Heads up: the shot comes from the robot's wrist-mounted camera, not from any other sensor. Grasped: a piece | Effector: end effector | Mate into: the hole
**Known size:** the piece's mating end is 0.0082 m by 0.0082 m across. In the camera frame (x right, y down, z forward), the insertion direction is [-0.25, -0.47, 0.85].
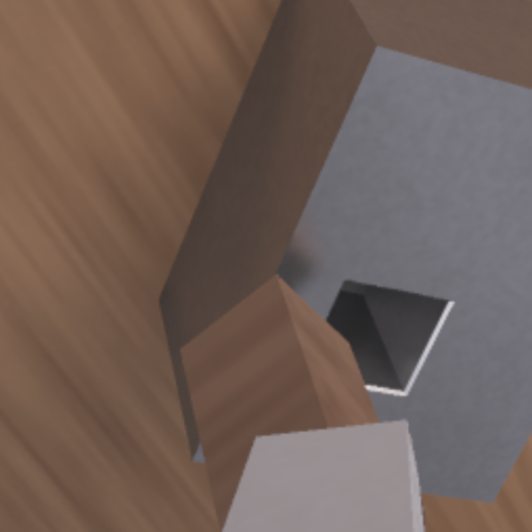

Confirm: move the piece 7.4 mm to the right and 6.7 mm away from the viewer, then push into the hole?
Not yet. Turn the piece 31° anticlockwise, as seen from its rear end. Then make that move, and slide it straight in.
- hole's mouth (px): (376, 339)
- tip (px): (265, 343)
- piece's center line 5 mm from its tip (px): (279, 391)
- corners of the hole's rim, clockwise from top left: (346, 281), (450, 303), (404, 393), (302, 376)
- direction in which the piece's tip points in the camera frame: [-0.25, -0.47, 0.85]
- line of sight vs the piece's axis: 40°
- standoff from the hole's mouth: 4.1 mm
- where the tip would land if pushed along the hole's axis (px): (254, 307)
